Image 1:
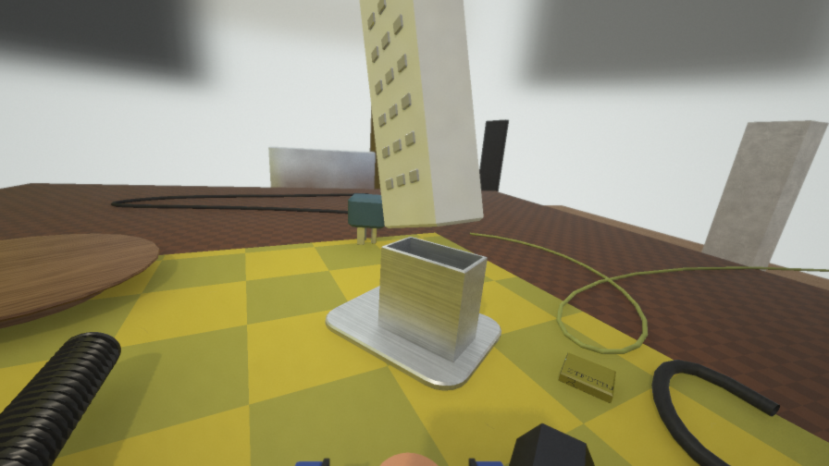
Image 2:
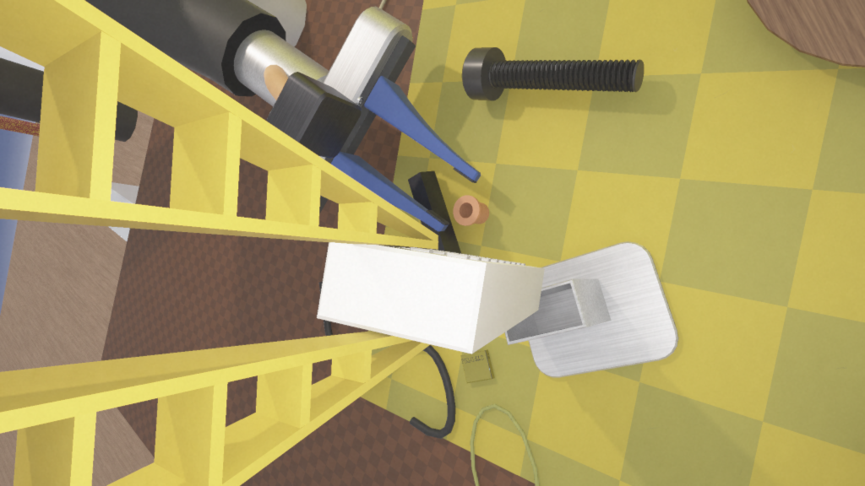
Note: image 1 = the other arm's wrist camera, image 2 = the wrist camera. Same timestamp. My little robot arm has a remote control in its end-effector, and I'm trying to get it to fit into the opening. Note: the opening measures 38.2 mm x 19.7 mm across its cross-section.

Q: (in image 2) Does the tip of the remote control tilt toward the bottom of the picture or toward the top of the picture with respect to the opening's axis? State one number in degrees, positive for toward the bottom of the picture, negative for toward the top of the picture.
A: -2

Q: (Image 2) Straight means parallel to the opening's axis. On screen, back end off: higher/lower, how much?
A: Lower, 2°

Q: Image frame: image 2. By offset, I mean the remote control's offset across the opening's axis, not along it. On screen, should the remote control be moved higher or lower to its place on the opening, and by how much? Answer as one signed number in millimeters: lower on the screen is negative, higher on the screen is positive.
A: -16.1 mm

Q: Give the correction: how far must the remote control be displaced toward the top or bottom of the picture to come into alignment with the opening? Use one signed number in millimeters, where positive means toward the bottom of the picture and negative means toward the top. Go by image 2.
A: +16.1 mm

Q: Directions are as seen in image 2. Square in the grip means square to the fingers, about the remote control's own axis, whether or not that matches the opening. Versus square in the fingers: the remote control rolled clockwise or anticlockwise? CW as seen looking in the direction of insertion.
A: Clockwise

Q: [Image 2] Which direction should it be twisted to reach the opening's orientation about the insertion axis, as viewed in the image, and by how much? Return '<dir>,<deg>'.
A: counterclockwise,26

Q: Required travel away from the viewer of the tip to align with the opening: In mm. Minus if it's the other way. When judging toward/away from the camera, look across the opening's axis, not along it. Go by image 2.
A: -9.7

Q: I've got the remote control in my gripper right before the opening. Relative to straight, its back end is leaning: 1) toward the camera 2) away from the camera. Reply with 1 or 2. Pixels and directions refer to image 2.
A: 1

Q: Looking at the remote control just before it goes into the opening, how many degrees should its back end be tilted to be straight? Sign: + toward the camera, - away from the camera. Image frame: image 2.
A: -16°
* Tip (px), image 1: (429, 224)
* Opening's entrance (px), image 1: (433, 251)
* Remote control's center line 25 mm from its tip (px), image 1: (422, 157)
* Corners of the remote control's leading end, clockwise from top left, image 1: (388, 228), (423, 223), (479, 220), (437, 226)
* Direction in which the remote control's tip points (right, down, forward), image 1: [0.11, 0.99, 0.06]
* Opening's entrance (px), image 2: (538, 313)
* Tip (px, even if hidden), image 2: (501, 282)
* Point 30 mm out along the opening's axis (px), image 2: (511, 317)
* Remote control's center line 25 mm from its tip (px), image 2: (490, 283)
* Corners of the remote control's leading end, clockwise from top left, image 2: (467, 258), (542, 270), (536, 307), (462, 293)
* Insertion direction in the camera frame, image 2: [0.58, 0.06, 0.82]
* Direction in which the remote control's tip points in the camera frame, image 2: [0.32, 0.06, 0.95]
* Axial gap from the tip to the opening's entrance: 16.8 mm
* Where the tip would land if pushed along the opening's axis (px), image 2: (516, 281)
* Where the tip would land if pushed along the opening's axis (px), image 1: (425, 266)
